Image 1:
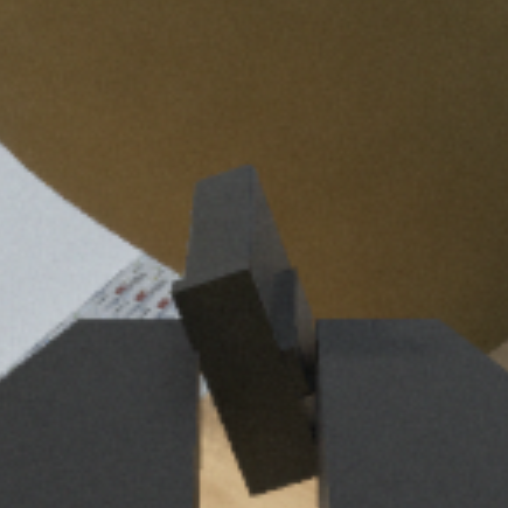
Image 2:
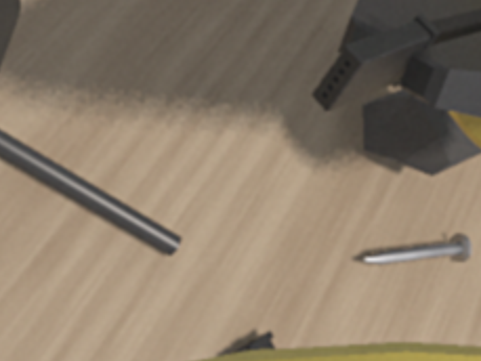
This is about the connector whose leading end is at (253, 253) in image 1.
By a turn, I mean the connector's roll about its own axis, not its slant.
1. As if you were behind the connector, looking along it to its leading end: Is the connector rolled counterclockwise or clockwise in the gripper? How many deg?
counterclockwise, 19°
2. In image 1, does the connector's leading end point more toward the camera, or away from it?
away
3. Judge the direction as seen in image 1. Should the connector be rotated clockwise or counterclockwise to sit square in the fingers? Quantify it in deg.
clockwise, 19°
